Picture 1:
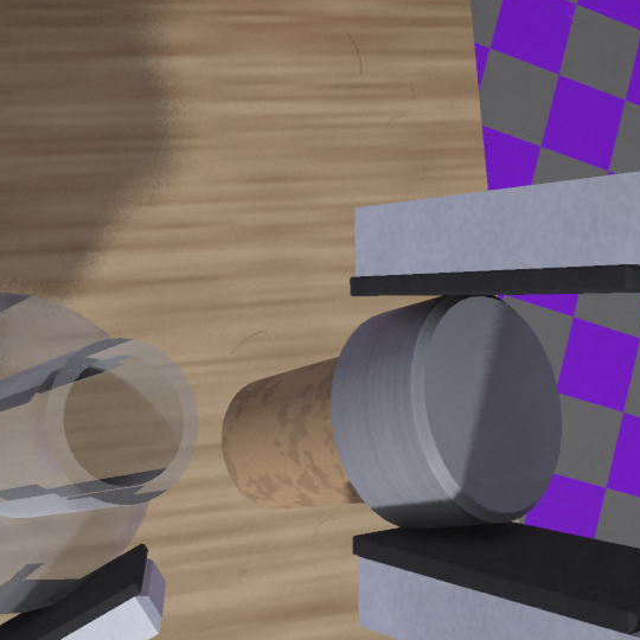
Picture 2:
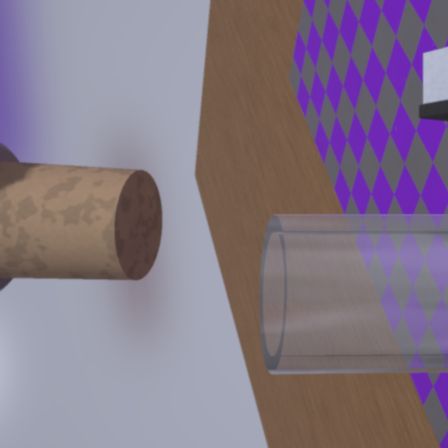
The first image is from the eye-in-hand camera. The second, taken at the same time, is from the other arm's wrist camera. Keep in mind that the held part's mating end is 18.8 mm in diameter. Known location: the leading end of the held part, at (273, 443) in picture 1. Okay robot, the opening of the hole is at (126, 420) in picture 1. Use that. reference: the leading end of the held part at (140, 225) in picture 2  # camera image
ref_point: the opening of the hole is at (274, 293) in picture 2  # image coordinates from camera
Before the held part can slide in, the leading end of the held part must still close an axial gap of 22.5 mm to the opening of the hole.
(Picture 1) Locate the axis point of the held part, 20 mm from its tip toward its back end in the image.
(377, 424)

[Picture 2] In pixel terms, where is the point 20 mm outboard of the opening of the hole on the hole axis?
(144, 293)

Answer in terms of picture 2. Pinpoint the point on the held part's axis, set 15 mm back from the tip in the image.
(49, 221)

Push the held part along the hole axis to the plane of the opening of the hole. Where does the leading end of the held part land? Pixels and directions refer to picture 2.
(280, 224)

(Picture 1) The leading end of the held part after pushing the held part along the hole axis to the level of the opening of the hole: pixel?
(190, 458)

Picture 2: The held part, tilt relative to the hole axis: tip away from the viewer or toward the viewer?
Toward

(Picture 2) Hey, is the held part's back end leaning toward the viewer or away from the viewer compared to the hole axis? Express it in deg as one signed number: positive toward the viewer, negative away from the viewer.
-5

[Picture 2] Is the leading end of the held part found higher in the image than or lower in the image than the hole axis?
Higher

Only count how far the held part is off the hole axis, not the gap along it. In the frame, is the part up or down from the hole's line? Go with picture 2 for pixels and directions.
It's up from the line in the frame.

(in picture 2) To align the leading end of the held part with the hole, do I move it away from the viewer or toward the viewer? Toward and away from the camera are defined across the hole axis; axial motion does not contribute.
Toward

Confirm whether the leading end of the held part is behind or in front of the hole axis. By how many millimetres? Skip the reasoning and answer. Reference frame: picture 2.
5 mm behind

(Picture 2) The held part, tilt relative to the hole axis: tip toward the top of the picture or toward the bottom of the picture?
Down

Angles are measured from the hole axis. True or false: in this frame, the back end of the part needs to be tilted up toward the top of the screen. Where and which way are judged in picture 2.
False

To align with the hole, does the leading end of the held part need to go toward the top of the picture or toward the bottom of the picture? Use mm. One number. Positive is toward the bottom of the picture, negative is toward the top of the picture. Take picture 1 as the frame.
-8
